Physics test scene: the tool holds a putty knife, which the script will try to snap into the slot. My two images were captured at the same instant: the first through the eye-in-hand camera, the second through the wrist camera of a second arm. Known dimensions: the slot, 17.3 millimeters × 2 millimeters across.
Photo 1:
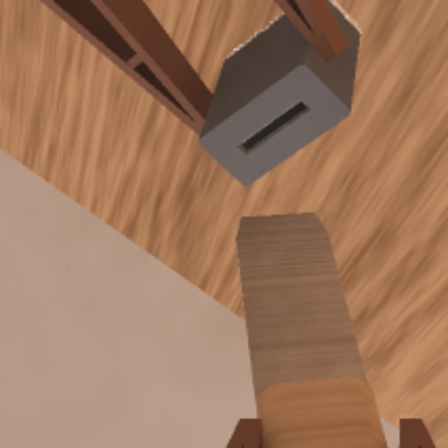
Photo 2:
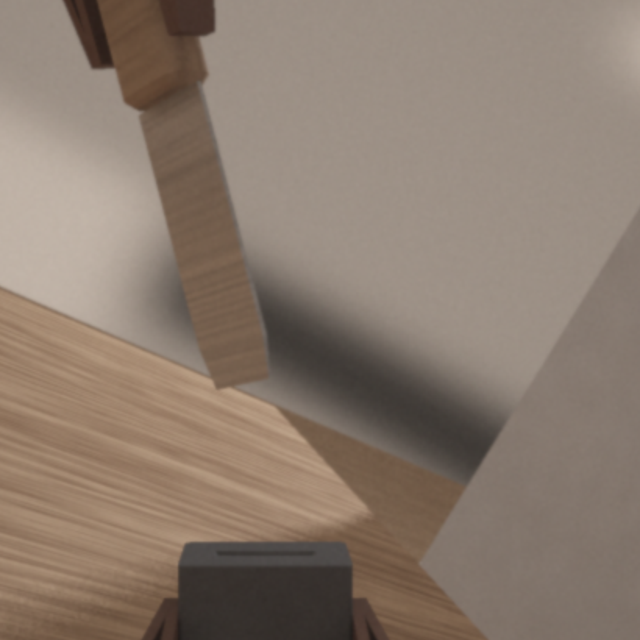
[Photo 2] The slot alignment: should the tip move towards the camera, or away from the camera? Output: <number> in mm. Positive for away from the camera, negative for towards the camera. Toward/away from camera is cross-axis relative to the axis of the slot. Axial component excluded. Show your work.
Photo 2: tip at [242, 384], slot at [265, 553]
Photo 1: tip at [277, 215], slot at [273, 127]
Let g be the gap along the axis, d the offset away from photo 2's camera, and s the offset to the right in photo 2
s ≈ -4.0 mm
In photo 2 it looks 30.0 mm out along the axis: 0.96 g + 0.28 d = 30.0
In photo 1 it looks 4.4 mm across the axis (right is positive): 0.81 d - 0.58 s = 4.4
Solving: g = 30.5 mm, d = 2.6 mm
So: -2.6

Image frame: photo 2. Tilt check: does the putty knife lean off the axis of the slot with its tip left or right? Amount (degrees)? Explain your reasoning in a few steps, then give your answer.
Tip at [242, 384]
50 mm back along its center line: [173, 117]
If it were straight, that would be at [242, 105]
The difference has a component of 69.7 px left
At about 5.57 px/mm, that's 69.7 / 5.57 = 12.5 mm
Its tail end leans asin(12.5 / 50) = 14° that way, so its tip points right
So: Right, 14 deg

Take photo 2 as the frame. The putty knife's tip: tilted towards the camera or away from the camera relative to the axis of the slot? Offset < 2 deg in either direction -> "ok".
Towards

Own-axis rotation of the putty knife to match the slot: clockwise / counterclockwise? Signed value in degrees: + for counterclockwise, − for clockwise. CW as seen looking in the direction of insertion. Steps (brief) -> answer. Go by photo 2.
Across its tip, its midline runs from [217, 390] to [269, 378]
Matched to the slot, that would run from [207, 393] to [278, 375]
So it's rolled about 41° clockwise
So: +41

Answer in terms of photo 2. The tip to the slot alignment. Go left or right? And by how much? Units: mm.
Right, 4.0 mm
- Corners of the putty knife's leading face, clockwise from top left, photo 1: [241, 217], [314, 212], [314, 214], [241, 219]
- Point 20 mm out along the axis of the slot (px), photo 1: [260, 184]
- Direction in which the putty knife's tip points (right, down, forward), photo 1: [-0.12, -0.39, 0.91]
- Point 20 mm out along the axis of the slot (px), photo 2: [265, 444]
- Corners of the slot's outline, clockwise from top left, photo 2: [217, 551], [312, 551], [313, 555], [217, 555]
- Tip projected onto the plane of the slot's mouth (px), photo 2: [243, 549]
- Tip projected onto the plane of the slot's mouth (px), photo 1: [295, 125]
